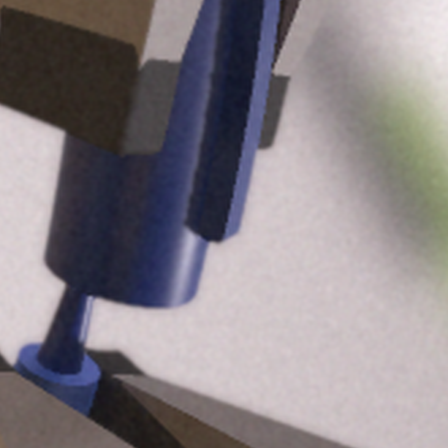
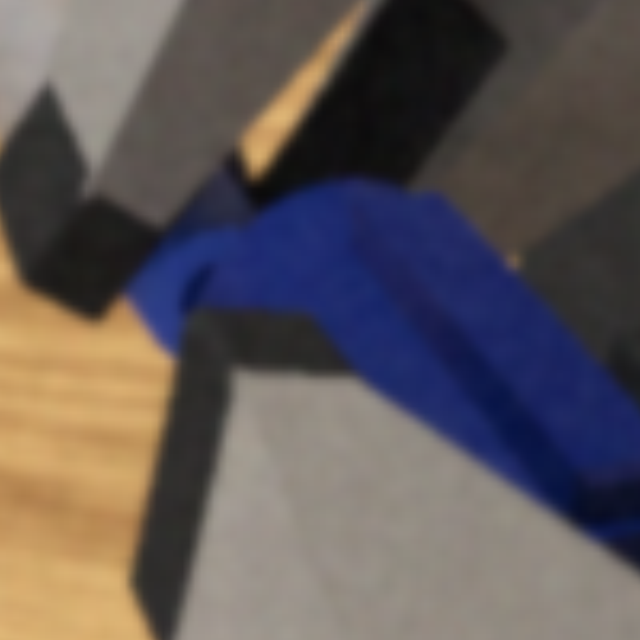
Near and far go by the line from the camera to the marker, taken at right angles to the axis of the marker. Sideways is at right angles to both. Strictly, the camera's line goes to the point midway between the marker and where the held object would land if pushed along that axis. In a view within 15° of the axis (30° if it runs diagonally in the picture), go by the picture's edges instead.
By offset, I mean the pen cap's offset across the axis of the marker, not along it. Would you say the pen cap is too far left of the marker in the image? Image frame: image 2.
No
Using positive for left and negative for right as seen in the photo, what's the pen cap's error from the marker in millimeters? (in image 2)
-4.6 mm
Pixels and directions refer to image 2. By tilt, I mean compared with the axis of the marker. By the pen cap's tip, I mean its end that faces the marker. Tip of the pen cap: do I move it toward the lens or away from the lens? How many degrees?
Away from the lens, 3°
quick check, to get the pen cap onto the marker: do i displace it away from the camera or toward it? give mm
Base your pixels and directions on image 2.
away from the camera, 2.6 mm
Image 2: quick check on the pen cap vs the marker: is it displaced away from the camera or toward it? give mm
toward the camera, 2.6 mm
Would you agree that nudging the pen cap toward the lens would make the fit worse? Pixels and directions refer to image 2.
Yes
